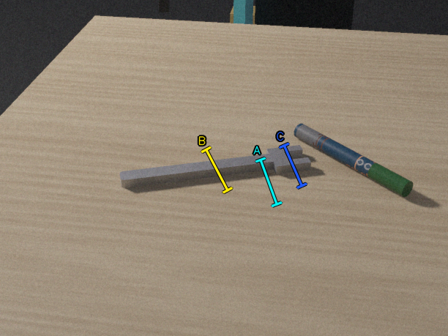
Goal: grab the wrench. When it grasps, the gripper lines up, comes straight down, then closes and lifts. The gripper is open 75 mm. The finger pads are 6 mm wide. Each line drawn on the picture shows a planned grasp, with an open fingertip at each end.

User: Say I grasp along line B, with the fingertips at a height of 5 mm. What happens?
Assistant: It's held firmly, and lifts cleanly.
